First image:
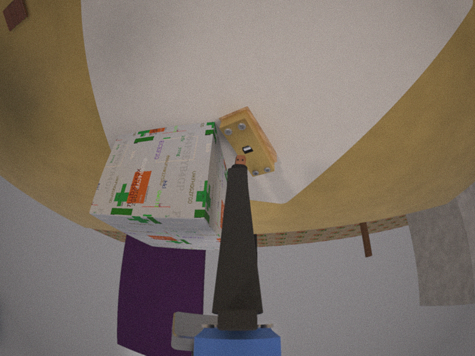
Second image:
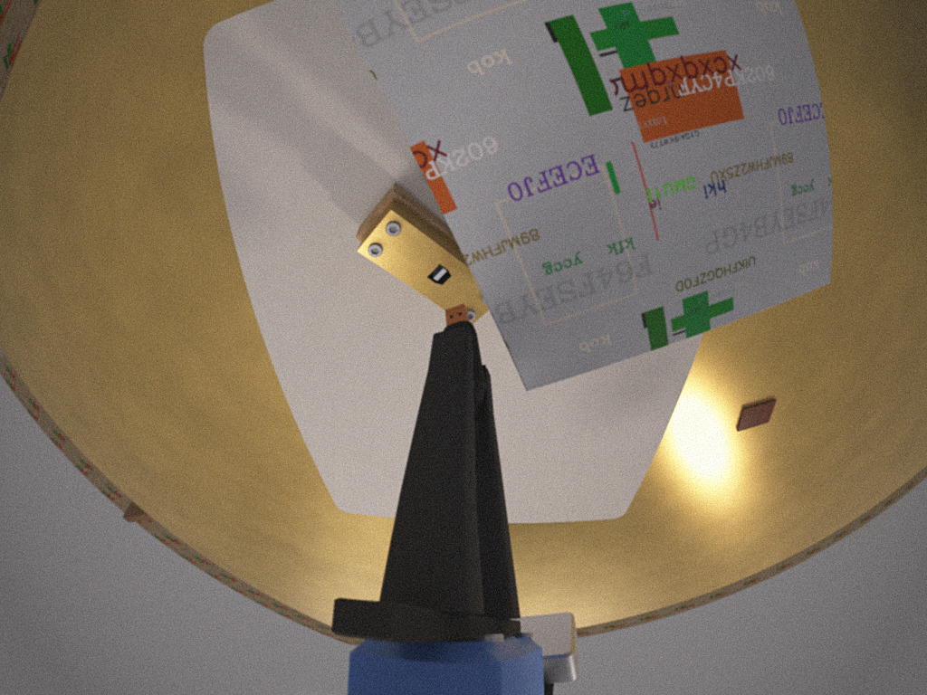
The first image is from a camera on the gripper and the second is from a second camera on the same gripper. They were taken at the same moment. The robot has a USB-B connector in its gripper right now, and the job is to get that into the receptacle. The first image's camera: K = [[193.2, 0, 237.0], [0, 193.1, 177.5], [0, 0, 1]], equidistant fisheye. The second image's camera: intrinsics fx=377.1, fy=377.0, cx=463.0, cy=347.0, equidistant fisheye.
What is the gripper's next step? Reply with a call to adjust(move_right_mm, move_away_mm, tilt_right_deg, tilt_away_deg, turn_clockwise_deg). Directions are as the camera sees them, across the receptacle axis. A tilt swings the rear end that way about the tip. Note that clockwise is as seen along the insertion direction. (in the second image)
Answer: adjust(-5.9, -6.2, 0, -2, -28)
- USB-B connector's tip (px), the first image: (240, 158)
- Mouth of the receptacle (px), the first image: (247, 149)
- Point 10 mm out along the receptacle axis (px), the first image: (246, 157)
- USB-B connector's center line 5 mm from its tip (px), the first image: (240, 162)
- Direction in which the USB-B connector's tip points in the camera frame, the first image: [0.10, -0.73, 0.67]
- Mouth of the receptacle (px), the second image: (440, 275)
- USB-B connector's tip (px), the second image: (457, 313)
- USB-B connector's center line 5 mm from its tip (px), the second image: (458, 321)
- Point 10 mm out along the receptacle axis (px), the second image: (440, 288)
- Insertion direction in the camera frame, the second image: [-0.08, -0.66, 0.74]
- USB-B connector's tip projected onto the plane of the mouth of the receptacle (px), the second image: (454, 286)
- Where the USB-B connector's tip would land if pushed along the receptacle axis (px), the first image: (242, 142)
